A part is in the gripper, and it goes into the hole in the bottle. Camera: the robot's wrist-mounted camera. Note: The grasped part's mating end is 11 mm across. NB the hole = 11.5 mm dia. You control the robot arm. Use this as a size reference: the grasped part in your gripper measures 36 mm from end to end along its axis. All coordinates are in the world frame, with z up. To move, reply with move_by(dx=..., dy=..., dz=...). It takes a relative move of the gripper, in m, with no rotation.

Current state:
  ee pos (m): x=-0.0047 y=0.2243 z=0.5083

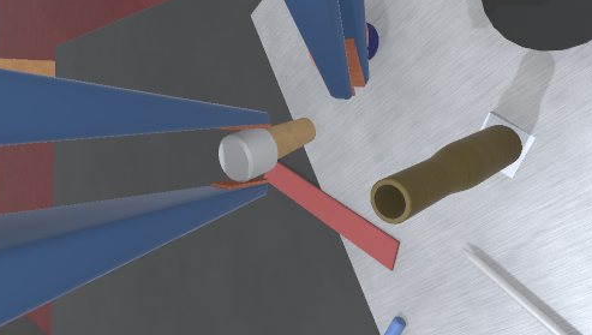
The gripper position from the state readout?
x=-0.0047 y=0.2243 z=0.5083

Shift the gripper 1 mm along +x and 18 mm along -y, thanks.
move_by(dx=0.0010, dy=-0.0180, dz=0.0000)
